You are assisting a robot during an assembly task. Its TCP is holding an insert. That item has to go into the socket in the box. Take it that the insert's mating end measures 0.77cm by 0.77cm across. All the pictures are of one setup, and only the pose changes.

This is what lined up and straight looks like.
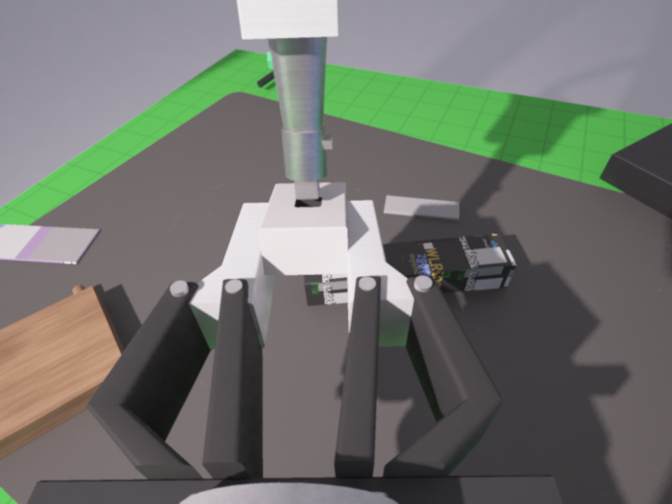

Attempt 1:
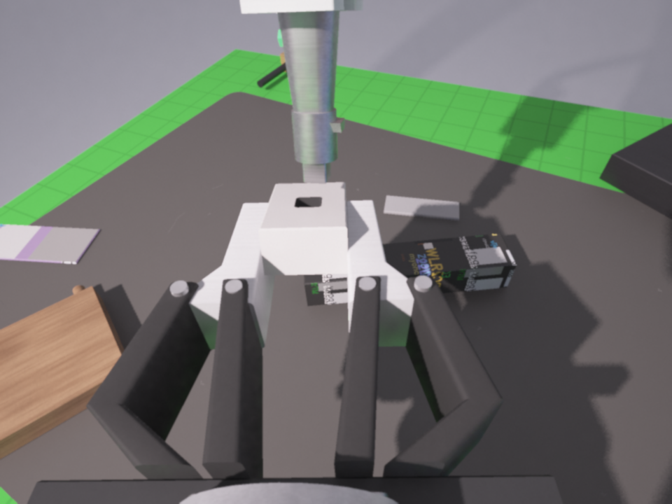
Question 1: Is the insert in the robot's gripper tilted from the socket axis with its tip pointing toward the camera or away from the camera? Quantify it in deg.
0°

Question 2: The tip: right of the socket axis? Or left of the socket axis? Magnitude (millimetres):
Right, 3 mm

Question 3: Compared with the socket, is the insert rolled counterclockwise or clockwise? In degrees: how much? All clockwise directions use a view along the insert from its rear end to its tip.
Clockwise, 11°

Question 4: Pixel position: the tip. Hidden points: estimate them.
(317, 179)

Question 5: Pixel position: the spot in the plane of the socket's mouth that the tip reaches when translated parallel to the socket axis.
(318, 202)

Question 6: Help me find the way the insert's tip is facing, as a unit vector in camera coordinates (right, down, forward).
[0.03, 0.87, 0.50]

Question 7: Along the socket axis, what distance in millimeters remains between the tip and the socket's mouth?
8 mm

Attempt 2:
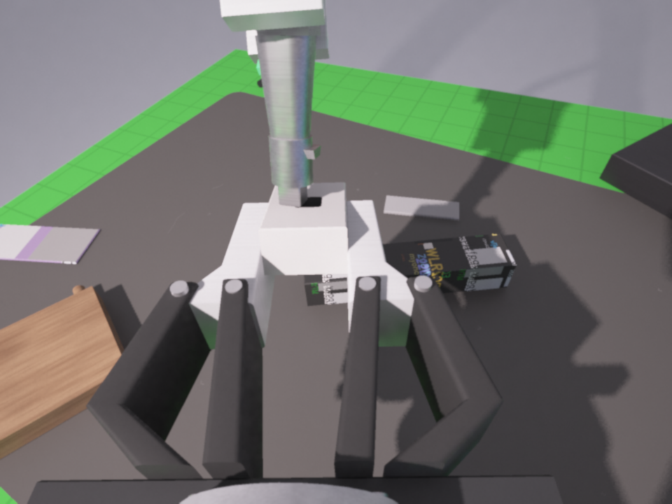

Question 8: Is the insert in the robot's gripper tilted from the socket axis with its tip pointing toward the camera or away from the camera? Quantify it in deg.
Toward, 1°

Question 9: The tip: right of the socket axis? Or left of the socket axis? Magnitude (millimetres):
Left, 5 mm

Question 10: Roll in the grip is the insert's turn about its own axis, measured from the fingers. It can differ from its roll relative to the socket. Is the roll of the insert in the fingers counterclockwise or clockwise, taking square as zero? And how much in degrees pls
Clockwise, 14°

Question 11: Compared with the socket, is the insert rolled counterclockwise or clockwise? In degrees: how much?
Clockwise, 16°

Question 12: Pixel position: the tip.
(293, 202)

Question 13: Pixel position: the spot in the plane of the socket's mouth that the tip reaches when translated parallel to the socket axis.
(293, 203)

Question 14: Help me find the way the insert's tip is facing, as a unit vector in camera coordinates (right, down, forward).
[-0.01, 0.88, 0.47]

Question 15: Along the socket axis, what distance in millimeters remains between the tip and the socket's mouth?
0 mm

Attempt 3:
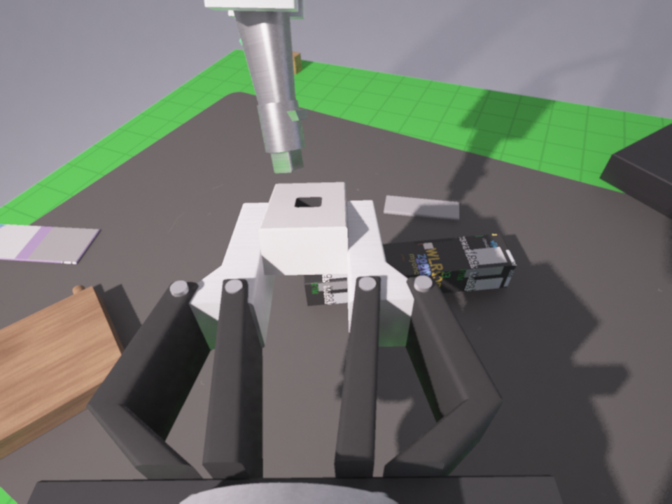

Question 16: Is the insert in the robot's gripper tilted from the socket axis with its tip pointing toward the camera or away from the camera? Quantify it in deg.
Toward, 10°

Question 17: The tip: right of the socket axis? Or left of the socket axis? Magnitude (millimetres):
Left, 6 mm

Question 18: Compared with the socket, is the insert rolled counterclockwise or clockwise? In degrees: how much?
Clockwise, 27°

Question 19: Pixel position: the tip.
(289, 170)

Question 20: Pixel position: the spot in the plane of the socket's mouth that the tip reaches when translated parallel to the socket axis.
(291, 195)

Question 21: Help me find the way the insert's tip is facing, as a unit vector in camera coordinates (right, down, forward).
[0.13, 0.93, 0.35]

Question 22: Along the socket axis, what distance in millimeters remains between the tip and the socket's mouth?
9 mm

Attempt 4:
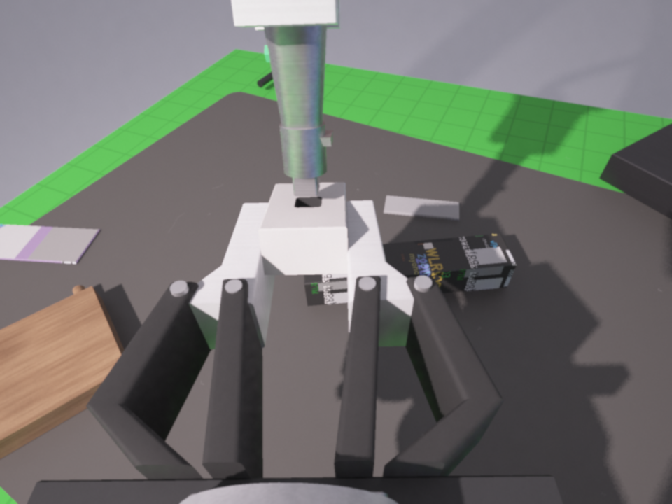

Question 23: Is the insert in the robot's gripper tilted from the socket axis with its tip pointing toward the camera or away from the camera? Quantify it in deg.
Away, 2°

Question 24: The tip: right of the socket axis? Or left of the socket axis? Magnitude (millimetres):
0 mm

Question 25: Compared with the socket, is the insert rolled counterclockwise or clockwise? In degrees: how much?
Clockwise, 4°

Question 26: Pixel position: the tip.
(307, 191)

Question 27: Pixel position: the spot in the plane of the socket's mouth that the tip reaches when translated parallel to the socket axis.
(308, 204)

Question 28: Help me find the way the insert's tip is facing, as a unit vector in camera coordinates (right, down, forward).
[0.03, 0.85, 0.53]

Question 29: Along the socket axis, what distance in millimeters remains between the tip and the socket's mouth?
4 mm

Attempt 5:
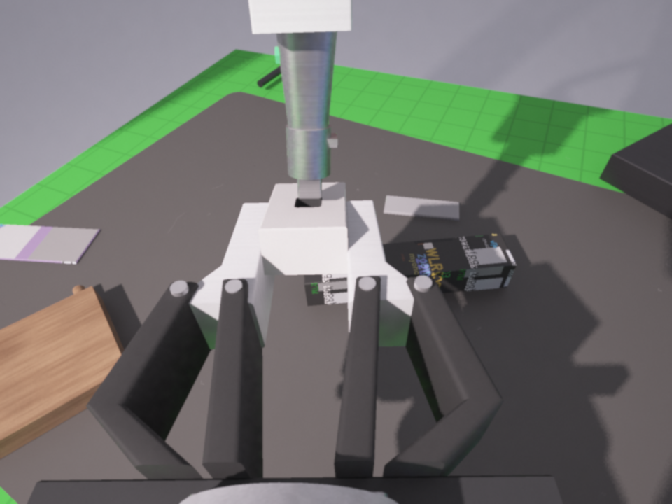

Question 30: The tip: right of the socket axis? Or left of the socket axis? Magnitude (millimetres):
Right, 1 mm

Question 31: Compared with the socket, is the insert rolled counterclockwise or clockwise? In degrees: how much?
Counterclockwise, 4°

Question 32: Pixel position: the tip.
(309, 194)

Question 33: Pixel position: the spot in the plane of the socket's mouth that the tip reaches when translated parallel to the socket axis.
(310, 204)

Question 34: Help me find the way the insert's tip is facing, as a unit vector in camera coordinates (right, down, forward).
[-0.01, 0.87, 0.50]

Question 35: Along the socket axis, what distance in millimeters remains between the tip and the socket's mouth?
4 mm

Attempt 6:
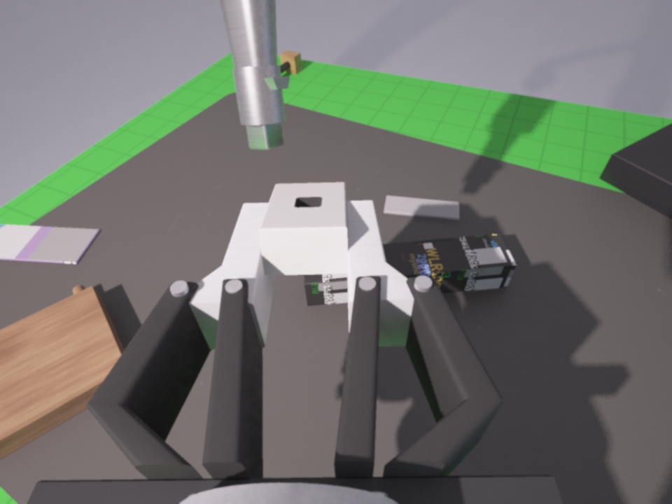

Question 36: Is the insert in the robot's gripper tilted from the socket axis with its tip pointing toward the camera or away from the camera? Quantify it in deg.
Toward, 7°

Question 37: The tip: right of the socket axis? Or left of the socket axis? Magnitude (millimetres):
Left, 12 mm

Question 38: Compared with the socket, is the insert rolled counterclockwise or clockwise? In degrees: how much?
Clockwise, 32°

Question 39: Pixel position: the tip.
(266, 147)

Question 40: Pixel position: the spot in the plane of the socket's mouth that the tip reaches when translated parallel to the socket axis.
(273, 209)

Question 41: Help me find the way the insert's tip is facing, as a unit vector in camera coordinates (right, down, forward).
[0.07, 0.92, 0.40]

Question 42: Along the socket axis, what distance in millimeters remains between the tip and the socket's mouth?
20 mm

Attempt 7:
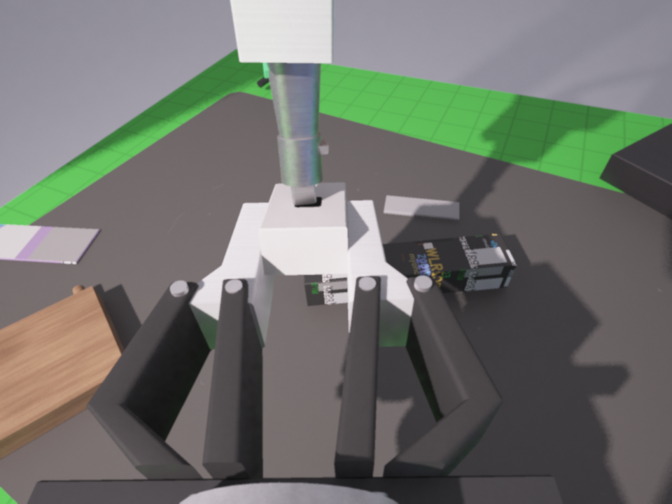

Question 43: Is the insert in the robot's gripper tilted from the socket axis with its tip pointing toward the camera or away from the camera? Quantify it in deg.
0°

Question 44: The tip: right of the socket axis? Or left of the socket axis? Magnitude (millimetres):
Left, 2 mm

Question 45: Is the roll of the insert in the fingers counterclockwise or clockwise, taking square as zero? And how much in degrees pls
Counterclockwise, 12°

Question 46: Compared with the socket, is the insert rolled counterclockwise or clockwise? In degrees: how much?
Counterclockwise, 11°

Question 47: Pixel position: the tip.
(303, 200)

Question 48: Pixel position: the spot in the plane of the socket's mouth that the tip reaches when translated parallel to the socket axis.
(303, 200)

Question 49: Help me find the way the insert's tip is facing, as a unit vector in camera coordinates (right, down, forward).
[0.03, 0.87, 0.50]

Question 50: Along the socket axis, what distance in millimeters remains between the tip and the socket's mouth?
0 mm
